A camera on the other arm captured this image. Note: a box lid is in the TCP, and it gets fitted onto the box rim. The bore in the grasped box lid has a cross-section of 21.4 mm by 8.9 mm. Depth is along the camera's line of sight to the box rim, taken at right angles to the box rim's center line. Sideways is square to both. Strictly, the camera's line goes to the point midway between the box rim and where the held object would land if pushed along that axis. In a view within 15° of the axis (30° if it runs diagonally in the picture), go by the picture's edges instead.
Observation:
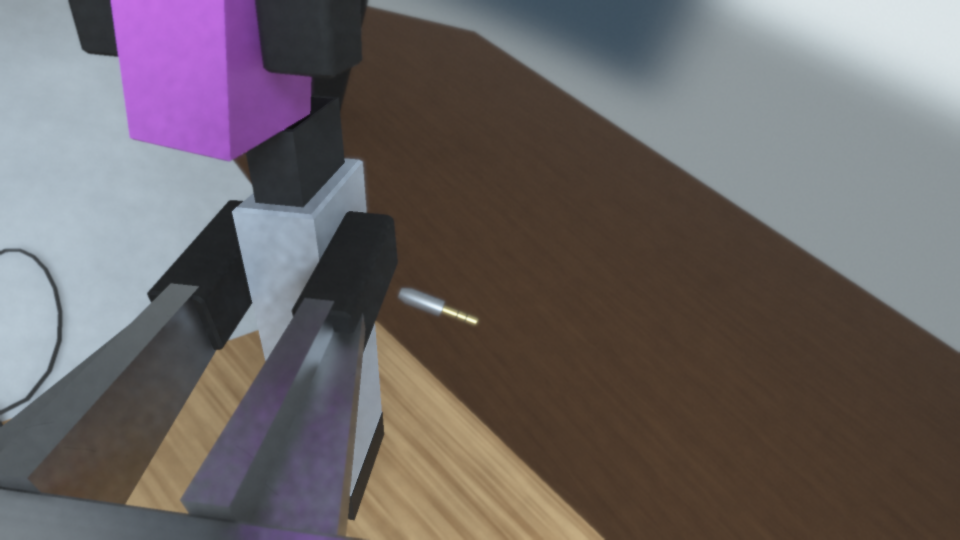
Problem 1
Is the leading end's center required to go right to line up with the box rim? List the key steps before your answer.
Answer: Leading end at (232,125), box rim at (294,111)
Gap along the axis ≈ 1.8 mm
Pushed straight on, it lands at (234,137)
Its miss has a component of 62.9 px left
Scale that way ≈ 6.63 px/mm
Offset = 62.9 / 6.63 = 9.5 mm
So: yes
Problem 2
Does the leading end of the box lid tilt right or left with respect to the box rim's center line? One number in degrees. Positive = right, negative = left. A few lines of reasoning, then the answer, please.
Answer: Leading end at (232,125)
10 mm back along its center line: (229,54)
If it were straight, that would be at (217,54)
The difference has a component of 11.8 px right
At about 7.89 px/mm, that's 11.8 / 7.89 = 1.5 mm
Its tail end leans asin(1.5 / 10) = 9° that way, so its leading end points left
So: -9
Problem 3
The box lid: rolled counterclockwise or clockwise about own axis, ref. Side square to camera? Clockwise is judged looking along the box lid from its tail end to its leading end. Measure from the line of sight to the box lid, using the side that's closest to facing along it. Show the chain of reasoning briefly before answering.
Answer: Across its leading end, its midline runs from (189,115) to (275,135)
Square to the camera, that would run from (181,122) to (279,129)
So it's rolled about 29° clockwise
So: clockwise
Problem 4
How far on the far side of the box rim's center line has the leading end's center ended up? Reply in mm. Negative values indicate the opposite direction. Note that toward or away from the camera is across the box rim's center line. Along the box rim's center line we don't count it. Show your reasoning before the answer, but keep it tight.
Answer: Leading end at (232,125), box rim at (294,111)
Gap along the axis ≈ 1.8 mm
Pushed straight on, it lands at (234,137)
Its miss has a component of 22.6 px closer to the camera
Scale that way ≈ 1.91 px/mm
Offset = 22.6 / 1.91 = 11.8 mm
So: -11.8
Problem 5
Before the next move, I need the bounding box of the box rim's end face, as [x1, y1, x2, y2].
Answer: [240, 93, 338, 132]
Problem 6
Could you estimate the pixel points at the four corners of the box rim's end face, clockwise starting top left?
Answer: (240,127), (295,93), (338,97), (292,132)
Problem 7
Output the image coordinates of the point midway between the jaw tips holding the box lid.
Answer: (229,58)
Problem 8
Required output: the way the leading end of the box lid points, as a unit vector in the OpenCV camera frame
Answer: [-0.19, 0.85, 0.50]
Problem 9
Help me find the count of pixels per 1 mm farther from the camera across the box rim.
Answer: 1.7
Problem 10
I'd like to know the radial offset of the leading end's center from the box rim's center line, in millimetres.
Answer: 15.2 mm
